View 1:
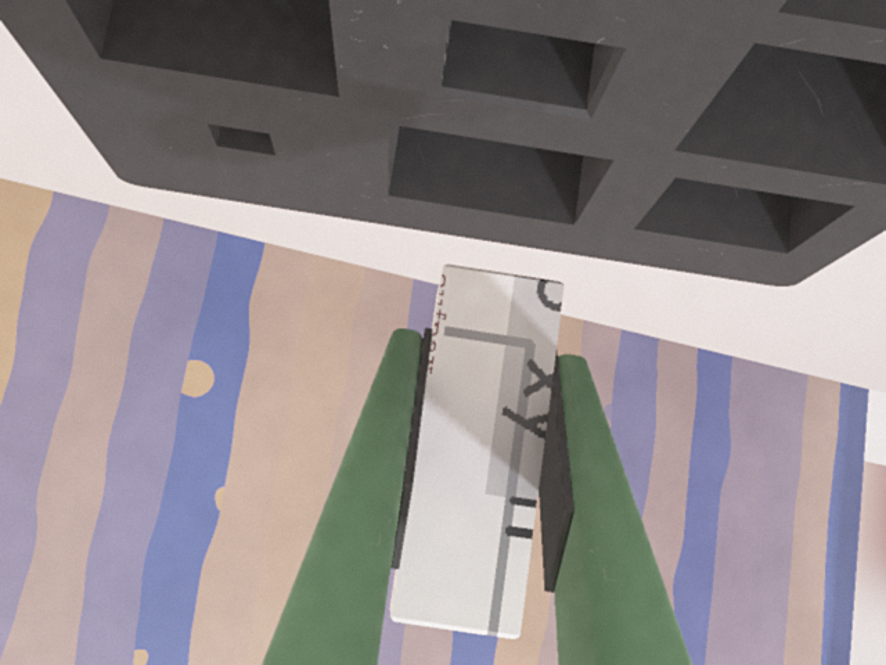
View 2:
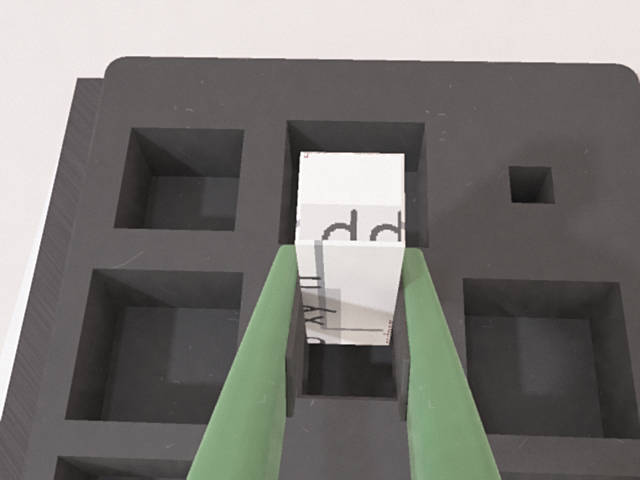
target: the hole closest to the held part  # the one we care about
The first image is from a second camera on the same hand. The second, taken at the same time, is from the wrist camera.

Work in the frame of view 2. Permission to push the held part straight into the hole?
Yes. It's lined up and straight, so slide it straight in.
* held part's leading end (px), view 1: (498, 285)
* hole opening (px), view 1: (522, 73)
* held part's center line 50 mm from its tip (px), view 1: (452, 615)
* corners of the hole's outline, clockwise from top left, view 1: (449, 23), (616, 50), (585, 116), (440, 92)
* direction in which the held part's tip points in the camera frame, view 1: [0.14, -0.97, 0.19]
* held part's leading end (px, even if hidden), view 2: (349, 307)
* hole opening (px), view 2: (350, 348)
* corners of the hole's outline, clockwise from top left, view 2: (305, 303), (398, 305), (398, 396), (301, 393)
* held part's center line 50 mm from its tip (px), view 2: (351, 200)
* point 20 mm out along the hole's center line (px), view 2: (351, 323)
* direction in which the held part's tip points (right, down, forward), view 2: [0.03, 0.44, 0.90]
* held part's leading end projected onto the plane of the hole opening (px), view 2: (347, 356)
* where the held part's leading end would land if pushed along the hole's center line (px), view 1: (528, 67)
